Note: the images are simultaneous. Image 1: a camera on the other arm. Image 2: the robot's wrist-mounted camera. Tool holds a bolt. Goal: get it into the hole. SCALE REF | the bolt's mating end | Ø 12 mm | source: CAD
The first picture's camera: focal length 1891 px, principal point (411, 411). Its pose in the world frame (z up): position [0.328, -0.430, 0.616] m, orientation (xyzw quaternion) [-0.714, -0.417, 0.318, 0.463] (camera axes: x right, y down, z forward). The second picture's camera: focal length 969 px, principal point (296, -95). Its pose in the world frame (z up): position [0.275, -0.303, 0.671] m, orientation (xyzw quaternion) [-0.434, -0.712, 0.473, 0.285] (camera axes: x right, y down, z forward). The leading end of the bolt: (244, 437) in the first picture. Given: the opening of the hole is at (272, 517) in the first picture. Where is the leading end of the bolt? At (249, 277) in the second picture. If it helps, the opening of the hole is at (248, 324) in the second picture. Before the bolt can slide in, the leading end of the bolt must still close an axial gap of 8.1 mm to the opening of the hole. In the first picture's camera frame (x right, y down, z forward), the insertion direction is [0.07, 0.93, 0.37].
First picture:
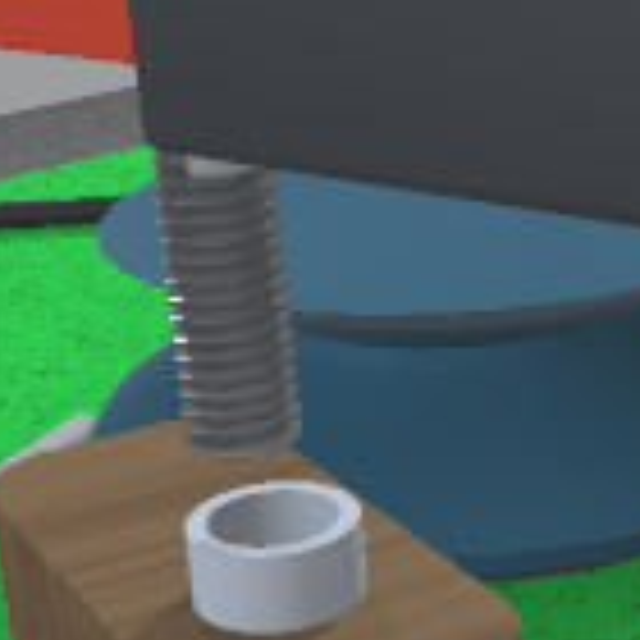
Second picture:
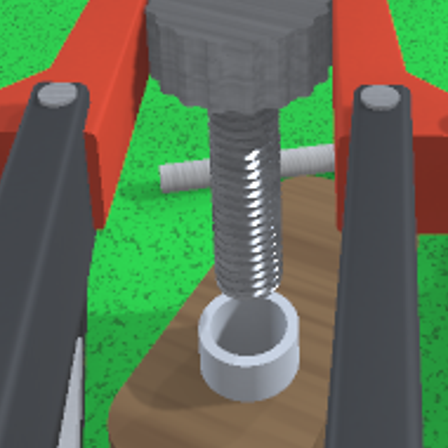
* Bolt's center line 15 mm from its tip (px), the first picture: (228, 294)
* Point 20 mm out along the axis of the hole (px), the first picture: (253, 328)
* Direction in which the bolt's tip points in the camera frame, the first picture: [0.07, 0.93, 0.37]
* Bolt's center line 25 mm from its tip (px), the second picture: (245, 160)
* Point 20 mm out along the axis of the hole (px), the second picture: (246, 235)
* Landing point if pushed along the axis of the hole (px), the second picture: (250, 312)
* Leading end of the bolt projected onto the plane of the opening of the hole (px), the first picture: (252, 511)
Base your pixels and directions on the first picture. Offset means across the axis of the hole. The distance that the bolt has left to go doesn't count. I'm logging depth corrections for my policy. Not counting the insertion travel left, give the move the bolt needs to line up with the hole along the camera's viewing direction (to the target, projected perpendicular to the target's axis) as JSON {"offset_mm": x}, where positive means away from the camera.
{"offset_mm": -2}
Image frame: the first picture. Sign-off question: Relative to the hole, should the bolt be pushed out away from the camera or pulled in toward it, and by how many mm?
In toward the camera, 2 mm
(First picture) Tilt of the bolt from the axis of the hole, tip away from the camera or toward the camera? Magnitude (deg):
0°
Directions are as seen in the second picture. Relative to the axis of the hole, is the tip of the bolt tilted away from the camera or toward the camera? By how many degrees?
0°
